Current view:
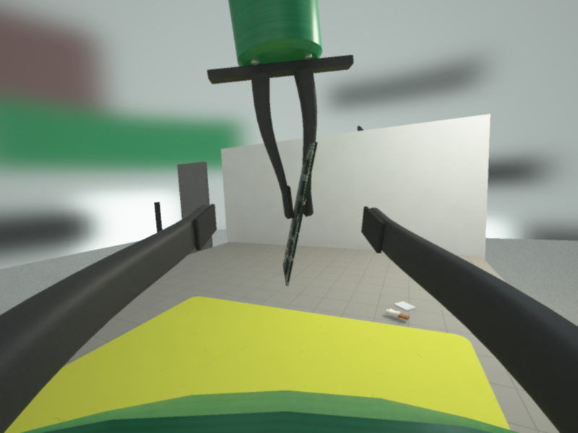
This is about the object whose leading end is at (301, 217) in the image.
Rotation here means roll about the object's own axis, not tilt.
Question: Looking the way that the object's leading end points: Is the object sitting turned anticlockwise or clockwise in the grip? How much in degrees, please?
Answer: 18.1° anticlockwise
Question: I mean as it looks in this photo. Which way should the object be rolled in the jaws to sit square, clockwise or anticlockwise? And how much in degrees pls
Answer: 18.1° anticlockwise
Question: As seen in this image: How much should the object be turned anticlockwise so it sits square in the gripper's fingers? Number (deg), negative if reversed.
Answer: 18.1
